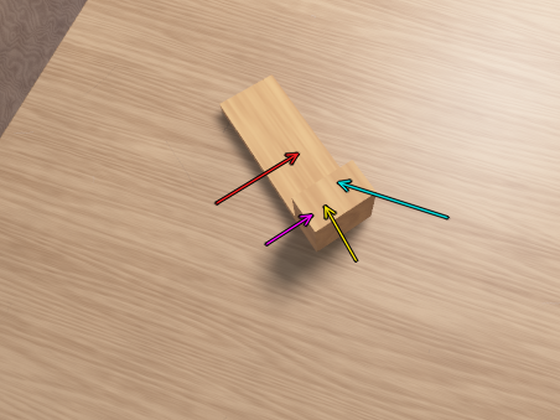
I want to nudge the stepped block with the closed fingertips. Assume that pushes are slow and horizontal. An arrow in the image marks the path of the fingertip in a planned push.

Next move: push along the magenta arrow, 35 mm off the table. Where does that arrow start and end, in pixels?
From (266, 244) to (311, 215)

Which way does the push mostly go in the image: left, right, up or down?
right

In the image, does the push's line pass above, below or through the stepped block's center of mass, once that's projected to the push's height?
Below it

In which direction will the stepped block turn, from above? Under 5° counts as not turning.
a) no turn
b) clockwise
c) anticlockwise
c
